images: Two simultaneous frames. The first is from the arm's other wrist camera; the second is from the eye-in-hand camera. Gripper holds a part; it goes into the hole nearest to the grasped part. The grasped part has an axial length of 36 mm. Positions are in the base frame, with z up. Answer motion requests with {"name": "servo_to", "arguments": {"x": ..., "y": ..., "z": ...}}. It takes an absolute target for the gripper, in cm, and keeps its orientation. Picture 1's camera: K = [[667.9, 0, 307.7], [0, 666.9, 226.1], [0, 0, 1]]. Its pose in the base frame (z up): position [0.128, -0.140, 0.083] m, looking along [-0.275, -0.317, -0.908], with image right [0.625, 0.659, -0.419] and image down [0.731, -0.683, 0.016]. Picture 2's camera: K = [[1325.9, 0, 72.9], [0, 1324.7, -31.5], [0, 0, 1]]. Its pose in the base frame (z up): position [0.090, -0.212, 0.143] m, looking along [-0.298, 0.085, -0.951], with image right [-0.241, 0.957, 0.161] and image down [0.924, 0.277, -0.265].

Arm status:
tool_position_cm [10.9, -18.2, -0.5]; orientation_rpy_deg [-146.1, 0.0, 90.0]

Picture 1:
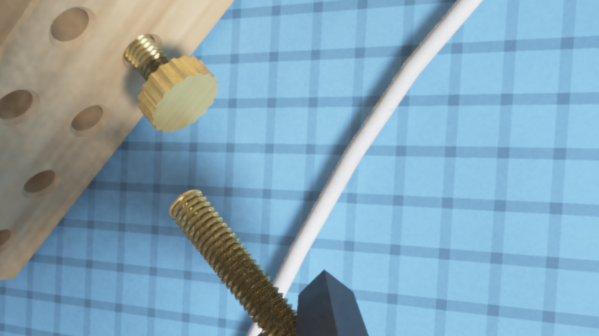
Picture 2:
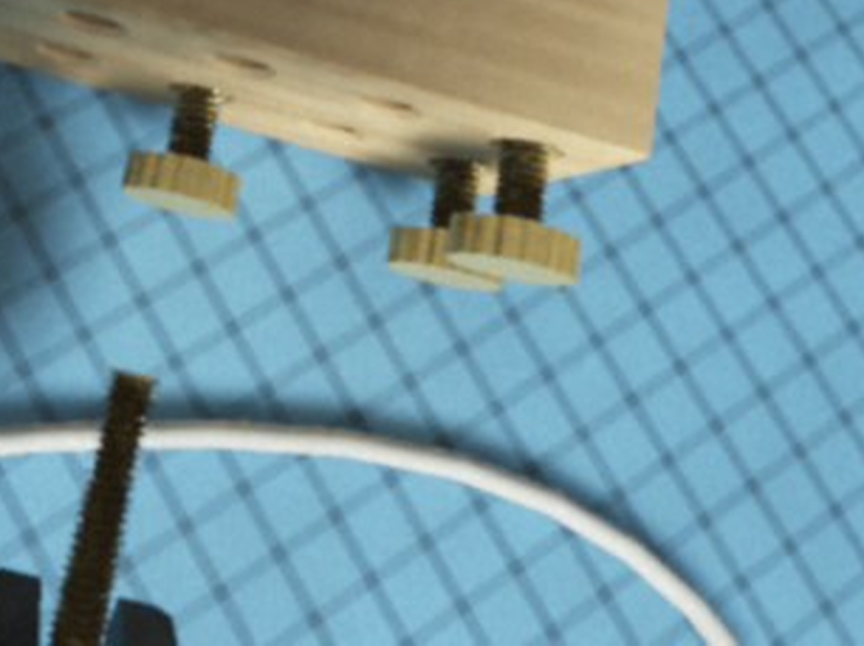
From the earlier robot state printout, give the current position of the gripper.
[10.9, -18.2, -0.5]
